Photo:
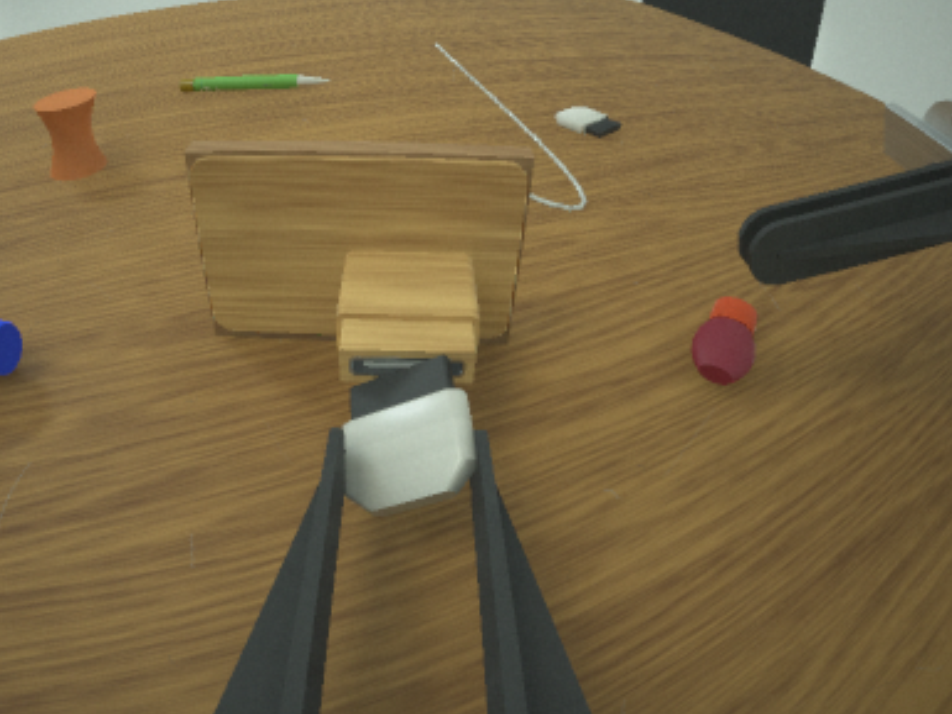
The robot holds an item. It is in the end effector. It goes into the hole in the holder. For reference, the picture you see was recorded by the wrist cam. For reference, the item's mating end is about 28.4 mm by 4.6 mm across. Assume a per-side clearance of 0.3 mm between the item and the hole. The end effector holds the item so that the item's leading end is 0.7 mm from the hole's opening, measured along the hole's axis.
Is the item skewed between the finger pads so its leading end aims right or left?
Left

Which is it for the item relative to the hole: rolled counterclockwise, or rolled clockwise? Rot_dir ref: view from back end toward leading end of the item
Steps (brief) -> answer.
Across its leading end, its midline runs from (351,391) to (448,357)
Matched to the hole, that would run from (344,378) to (452,371)
So it's rolled about 28° counterclockwise
So: Counterclockwise

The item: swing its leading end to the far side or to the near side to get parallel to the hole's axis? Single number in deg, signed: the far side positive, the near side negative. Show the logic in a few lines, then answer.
Leading end at (398,375)
30 mm back along its center line: (410,478)
If it were straight, that would be at (396,464)
The difference has a component of 15.7 px to the far side
At about 2.58 px/mm, that's 15.7 / 2.58 = 6.1 mm
Its back end leans asin(6.1 / 30) = 12° that way, so its leading end points to the near side
So: 12

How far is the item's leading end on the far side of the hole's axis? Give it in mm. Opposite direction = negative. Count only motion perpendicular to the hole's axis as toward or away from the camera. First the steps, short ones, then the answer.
Leading end at (398,375), hole at (407,367)
Gap along the axis ≈ 0.7 mm
Pushed straight in, it lands at (398,373)
Its miss has a component of 6.0 px to the far side
Scale that way ≈ 2.76 px/mm
Offset = 6.0 / 2.76 = 2.2 mm
So: 2.2

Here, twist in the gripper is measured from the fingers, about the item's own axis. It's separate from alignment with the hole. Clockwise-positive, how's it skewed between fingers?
-26°

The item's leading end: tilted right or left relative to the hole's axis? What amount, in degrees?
Left, 6°

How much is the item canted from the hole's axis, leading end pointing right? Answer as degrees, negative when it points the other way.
-6
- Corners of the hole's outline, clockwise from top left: (351,358), (463,361), (461,375), (351,372)
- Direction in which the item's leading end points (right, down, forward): [-0.09, -0.72, 0.69]
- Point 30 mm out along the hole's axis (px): (405,456)
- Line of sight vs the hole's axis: 43°
